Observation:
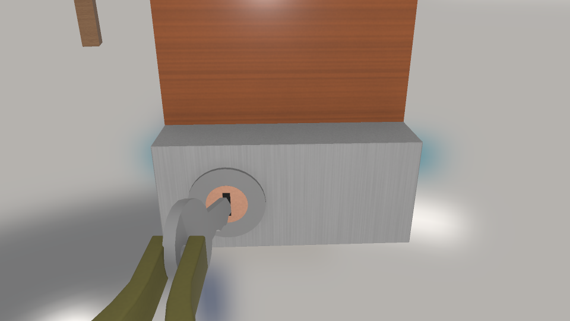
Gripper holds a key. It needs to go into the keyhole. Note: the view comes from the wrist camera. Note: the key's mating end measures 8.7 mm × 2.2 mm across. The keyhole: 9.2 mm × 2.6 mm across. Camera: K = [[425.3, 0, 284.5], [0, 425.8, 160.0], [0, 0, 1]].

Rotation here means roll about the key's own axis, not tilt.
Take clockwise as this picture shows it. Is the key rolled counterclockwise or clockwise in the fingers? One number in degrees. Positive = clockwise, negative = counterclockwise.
-5.2
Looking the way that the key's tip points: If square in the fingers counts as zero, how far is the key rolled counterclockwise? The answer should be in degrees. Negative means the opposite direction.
5.2
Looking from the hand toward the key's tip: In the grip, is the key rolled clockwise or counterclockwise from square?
counterclockwise
